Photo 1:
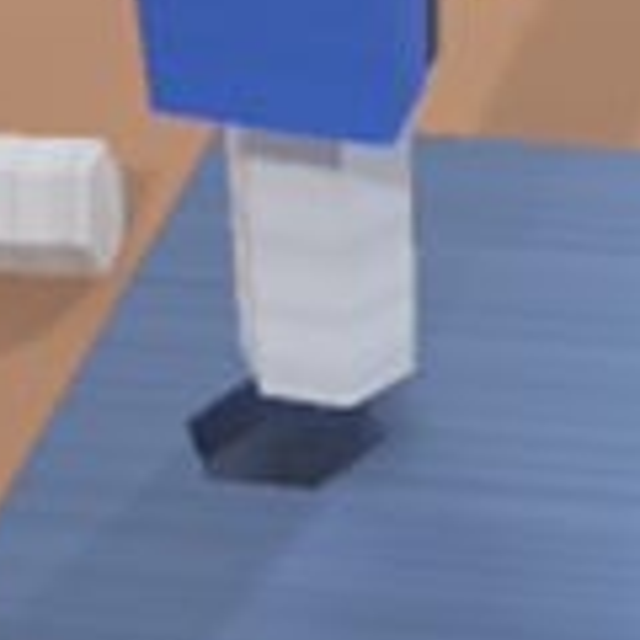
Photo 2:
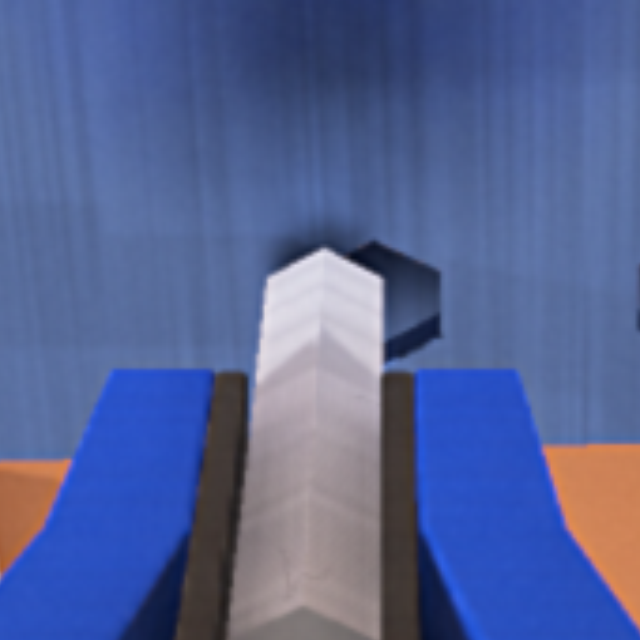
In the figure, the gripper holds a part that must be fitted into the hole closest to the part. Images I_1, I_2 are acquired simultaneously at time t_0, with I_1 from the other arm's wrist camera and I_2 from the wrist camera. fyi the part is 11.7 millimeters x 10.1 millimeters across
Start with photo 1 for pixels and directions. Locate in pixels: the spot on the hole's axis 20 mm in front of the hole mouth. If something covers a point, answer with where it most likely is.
[249, 158]

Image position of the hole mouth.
[285, 429]

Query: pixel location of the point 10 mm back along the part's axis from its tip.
[321, 225]

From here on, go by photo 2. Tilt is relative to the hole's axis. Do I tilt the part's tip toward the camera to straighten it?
Yes.

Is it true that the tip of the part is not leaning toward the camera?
Yes

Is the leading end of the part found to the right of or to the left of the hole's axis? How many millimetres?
Left, 4.6 mm

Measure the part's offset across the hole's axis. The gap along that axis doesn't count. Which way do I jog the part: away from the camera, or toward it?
away

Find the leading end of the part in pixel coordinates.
[324, 307]

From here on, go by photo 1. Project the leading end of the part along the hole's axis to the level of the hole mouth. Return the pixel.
[330, 392]

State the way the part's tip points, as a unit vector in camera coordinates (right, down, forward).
[-0.08, 0.74, 0.67]

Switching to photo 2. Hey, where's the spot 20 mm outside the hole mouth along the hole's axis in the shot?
[376, 439]

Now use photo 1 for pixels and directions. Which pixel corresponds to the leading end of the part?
[326, 356]

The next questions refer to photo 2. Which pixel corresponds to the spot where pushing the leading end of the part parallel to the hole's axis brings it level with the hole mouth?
[325, 289]

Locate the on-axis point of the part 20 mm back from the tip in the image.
[317, 430]

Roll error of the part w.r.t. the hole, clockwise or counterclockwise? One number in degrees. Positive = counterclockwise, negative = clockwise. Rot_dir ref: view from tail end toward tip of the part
-2

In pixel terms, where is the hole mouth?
[376, 306]

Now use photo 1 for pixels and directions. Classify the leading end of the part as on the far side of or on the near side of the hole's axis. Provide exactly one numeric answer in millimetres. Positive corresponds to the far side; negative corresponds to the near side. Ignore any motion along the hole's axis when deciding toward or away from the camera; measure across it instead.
3.7

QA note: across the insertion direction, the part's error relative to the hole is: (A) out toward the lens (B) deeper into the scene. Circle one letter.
B

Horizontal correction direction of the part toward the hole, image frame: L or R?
L

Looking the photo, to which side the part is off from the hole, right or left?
Right
